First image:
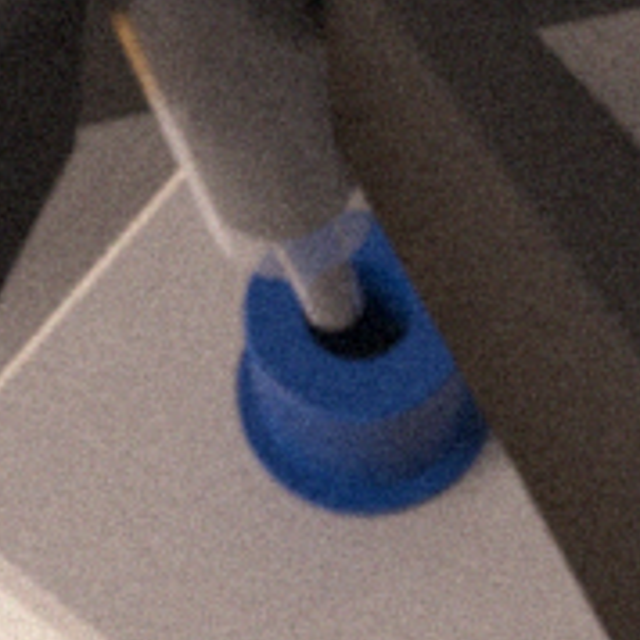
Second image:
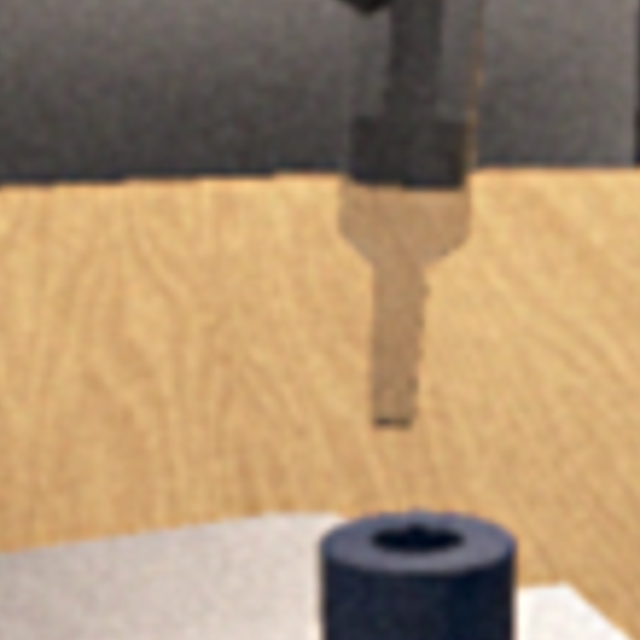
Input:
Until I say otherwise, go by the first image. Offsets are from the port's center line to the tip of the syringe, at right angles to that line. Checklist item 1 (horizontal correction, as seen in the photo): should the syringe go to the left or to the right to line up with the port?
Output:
Right
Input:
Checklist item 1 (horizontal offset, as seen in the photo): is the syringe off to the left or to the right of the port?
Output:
Left
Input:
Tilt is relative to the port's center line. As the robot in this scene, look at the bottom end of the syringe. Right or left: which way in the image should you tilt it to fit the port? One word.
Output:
left
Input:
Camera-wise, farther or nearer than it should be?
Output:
Nearer
